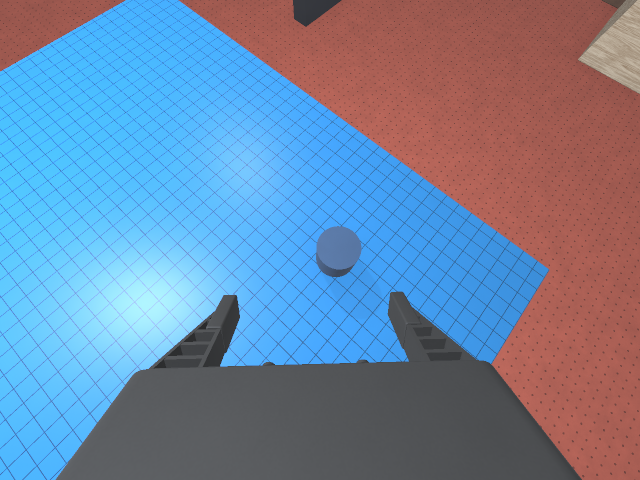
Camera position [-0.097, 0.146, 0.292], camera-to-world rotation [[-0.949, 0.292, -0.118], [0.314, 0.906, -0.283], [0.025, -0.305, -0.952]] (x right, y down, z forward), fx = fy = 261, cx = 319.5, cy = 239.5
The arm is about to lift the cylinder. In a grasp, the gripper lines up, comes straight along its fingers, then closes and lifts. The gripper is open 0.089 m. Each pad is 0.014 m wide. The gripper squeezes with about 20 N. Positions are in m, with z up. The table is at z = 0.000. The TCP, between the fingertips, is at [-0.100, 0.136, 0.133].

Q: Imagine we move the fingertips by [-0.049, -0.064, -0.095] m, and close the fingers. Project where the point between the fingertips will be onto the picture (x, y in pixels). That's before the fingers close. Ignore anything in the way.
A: [339, 235]

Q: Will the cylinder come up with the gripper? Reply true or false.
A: true

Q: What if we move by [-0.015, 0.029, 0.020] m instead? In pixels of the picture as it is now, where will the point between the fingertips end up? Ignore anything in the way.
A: [361, 348]

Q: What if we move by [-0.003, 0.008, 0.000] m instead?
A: [323, 315]
